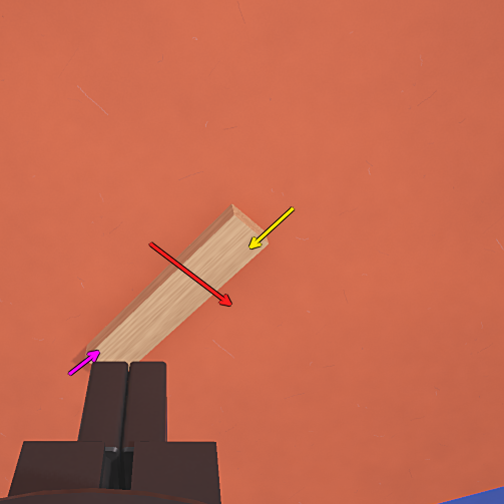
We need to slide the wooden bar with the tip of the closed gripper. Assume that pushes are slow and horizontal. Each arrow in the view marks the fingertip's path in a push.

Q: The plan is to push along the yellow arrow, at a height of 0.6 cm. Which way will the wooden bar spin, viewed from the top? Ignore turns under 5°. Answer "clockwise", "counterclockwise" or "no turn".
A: no turn
